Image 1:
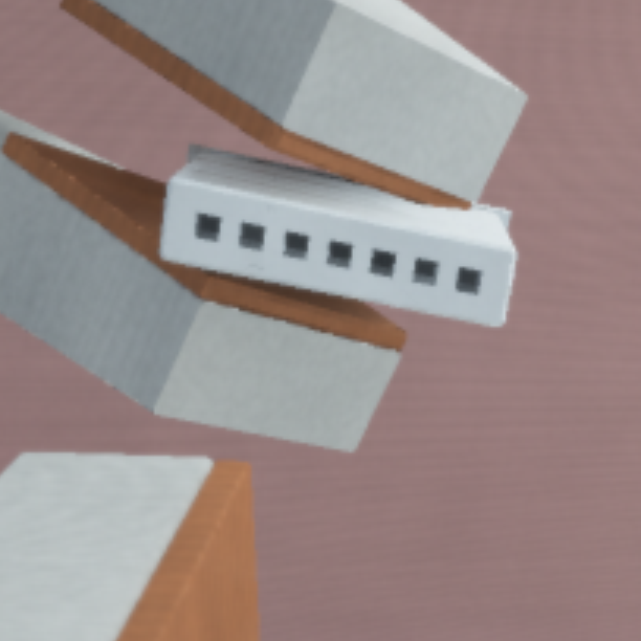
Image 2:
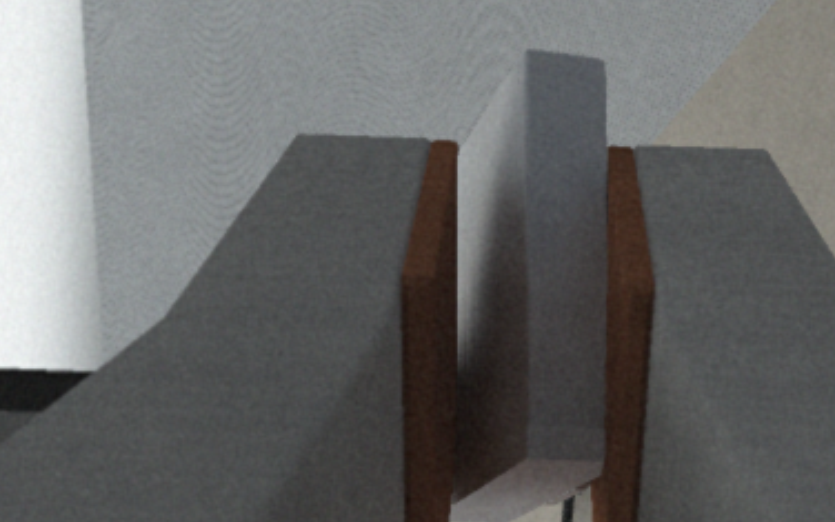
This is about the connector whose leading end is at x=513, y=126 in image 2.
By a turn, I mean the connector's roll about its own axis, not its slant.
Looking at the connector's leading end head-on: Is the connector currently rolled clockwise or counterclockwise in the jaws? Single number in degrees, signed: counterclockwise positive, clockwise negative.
16
